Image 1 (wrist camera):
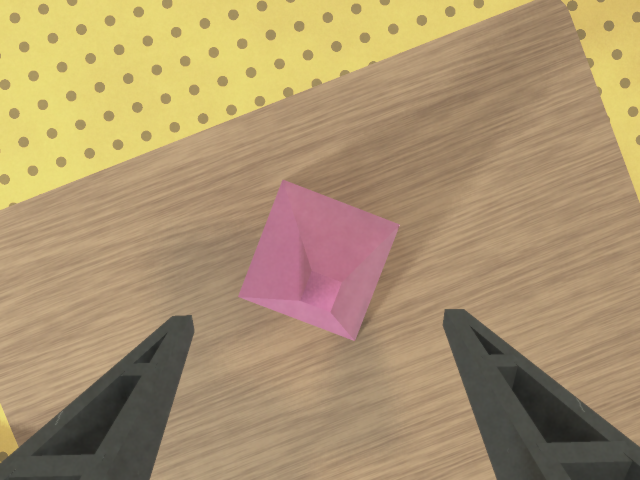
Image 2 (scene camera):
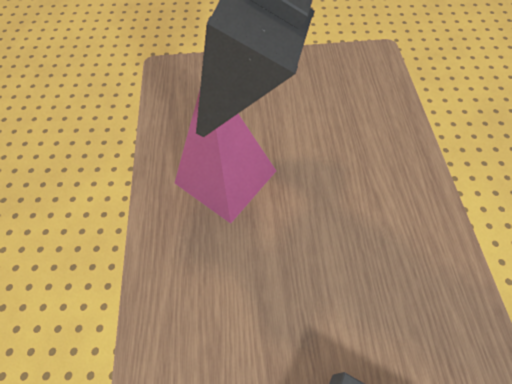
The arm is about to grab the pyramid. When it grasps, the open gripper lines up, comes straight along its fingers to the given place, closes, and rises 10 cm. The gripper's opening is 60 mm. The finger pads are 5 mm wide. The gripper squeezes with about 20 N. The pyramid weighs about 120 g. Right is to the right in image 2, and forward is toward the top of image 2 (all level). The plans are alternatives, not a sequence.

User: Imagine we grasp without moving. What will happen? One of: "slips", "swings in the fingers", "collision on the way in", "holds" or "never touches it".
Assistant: never touches it

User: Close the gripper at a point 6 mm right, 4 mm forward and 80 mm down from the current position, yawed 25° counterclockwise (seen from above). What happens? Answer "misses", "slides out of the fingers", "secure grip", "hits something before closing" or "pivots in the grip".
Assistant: slides out of the fingers

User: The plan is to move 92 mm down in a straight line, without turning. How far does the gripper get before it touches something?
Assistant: About 83 mm
